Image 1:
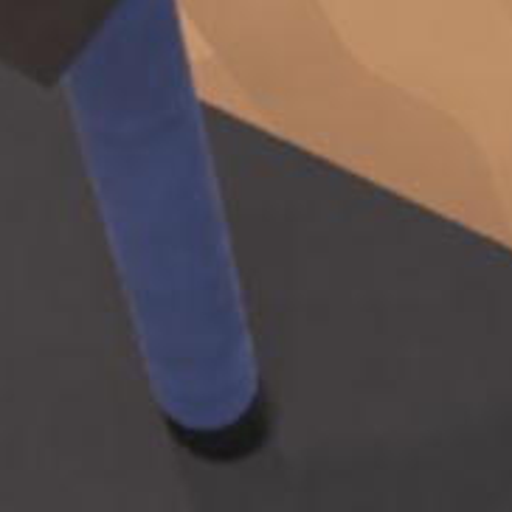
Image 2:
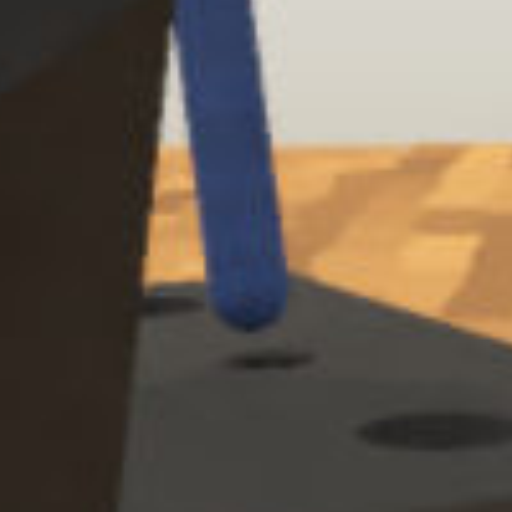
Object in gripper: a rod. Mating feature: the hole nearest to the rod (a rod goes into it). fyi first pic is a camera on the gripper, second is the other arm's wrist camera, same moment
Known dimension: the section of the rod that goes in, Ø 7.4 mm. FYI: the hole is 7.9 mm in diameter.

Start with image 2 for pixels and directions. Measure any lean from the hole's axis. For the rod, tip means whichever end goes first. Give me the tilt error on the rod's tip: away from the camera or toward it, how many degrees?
Toward the camera, 16°
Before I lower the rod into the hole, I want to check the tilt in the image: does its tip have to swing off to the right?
No
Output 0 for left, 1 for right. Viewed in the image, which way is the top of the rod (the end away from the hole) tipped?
0
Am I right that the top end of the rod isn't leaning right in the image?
Yes
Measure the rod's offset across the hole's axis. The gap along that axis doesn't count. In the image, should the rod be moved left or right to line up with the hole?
Right
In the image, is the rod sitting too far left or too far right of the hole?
Left
